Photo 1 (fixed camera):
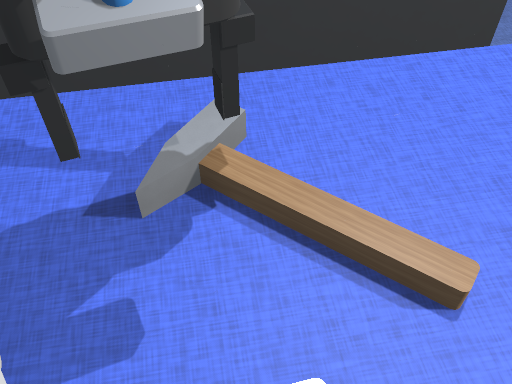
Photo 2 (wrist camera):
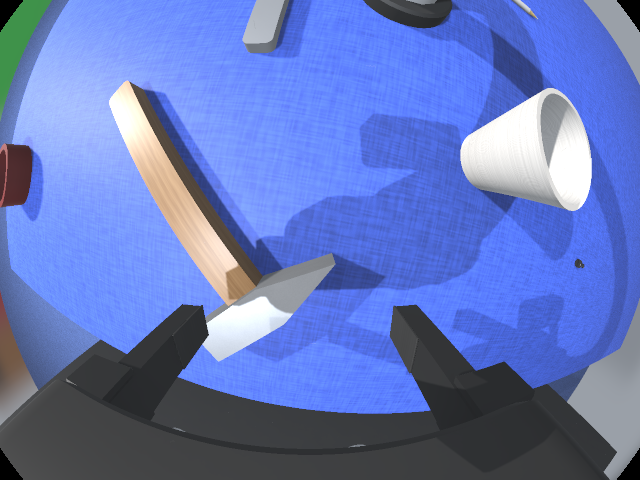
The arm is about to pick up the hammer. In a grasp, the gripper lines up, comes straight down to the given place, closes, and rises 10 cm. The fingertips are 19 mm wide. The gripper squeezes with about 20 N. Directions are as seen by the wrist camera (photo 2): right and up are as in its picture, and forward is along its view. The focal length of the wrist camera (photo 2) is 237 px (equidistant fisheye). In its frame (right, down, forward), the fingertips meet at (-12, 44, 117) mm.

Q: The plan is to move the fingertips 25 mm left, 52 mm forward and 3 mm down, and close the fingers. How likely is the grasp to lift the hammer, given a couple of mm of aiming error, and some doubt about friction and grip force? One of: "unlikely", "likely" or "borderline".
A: borderline
